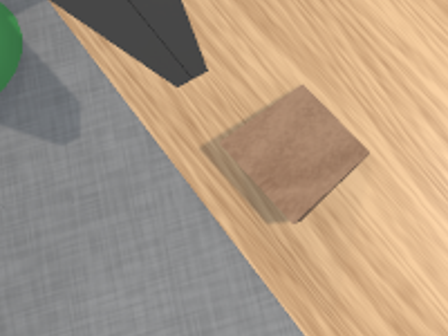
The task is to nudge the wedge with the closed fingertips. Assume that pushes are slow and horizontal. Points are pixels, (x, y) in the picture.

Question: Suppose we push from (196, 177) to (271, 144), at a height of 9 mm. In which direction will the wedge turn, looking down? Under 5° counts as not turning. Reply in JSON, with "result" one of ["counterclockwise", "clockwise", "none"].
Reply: {"result": "clockwise"}
